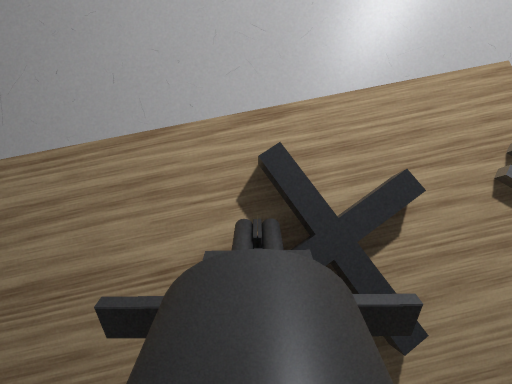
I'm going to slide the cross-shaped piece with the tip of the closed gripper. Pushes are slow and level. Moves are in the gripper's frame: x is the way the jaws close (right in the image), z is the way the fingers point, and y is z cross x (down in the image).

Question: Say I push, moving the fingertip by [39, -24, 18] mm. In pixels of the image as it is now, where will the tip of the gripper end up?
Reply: [314, 185]

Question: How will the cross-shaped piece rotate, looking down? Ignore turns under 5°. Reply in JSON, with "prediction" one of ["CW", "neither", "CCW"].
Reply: {"prediction": "CW"}
